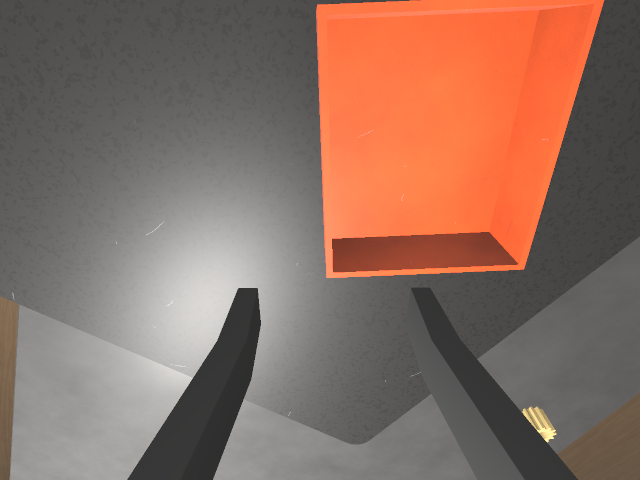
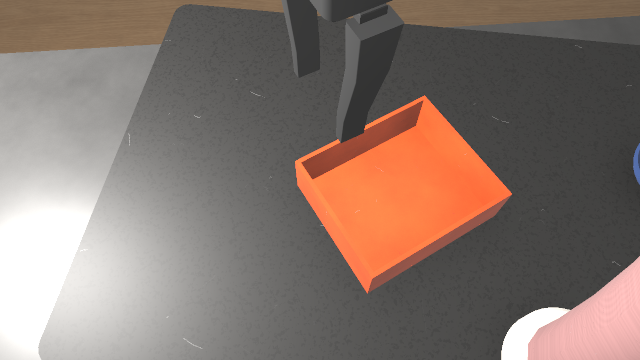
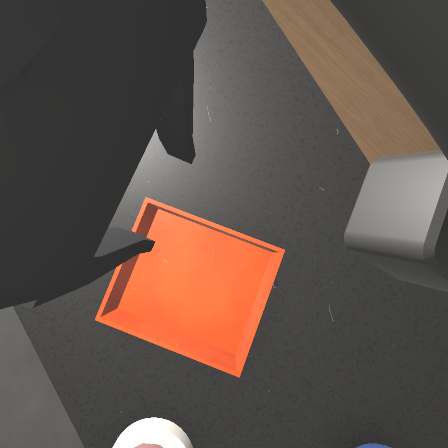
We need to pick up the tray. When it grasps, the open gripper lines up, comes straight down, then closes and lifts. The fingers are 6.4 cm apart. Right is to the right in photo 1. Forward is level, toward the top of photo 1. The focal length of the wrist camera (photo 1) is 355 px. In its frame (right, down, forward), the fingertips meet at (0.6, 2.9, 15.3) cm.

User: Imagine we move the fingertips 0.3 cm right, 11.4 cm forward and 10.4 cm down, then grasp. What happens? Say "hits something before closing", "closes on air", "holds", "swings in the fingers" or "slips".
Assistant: hits something before closing

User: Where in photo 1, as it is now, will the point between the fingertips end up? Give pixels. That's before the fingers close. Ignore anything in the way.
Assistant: (332, 8)
